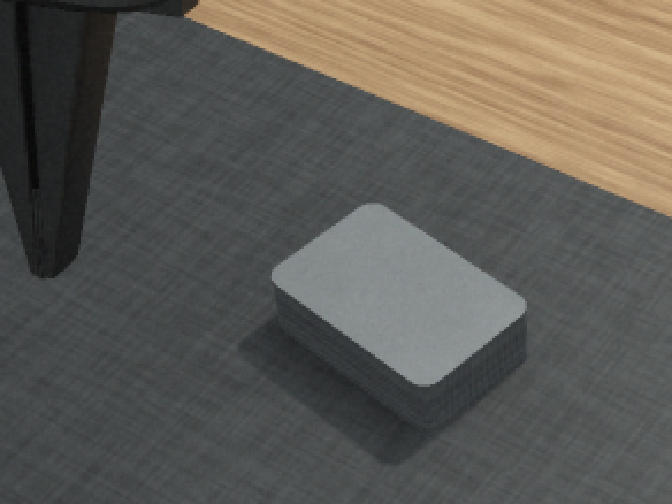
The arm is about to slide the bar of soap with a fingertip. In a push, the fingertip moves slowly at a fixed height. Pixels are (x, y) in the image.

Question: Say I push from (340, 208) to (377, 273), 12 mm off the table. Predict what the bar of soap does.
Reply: It slides along with almost no turn.
